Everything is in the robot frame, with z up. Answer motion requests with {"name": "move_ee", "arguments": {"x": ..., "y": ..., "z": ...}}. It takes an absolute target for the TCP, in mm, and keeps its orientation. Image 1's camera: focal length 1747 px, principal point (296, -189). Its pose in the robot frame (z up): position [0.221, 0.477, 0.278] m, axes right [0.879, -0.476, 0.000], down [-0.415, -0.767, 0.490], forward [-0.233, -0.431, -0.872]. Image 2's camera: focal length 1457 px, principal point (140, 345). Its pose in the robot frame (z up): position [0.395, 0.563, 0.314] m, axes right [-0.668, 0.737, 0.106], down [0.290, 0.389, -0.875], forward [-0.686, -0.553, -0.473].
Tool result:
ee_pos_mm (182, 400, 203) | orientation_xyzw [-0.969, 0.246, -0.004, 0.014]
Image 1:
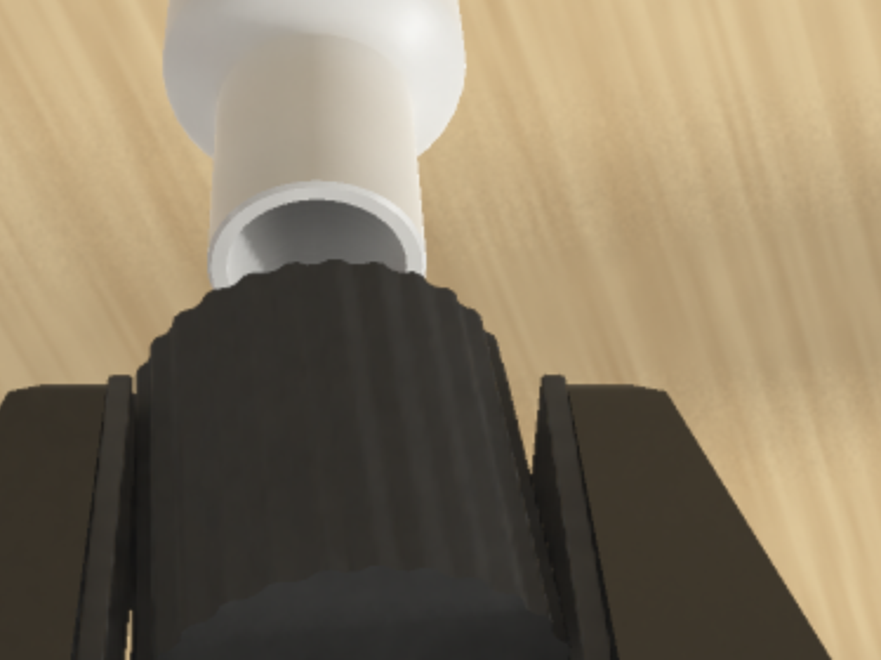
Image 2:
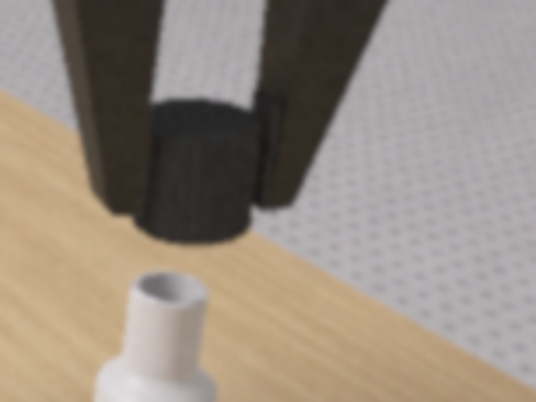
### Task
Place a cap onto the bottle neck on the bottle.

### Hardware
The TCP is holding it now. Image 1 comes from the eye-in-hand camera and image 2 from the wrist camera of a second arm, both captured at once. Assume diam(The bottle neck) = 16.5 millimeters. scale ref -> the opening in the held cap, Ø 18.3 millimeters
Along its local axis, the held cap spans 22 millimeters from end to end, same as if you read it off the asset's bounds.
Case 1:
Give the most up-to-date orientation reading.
[-0.969, 0.246, -0.004, 0.014]
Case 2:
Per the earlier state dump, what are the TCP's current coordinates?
(182, 400, 203)
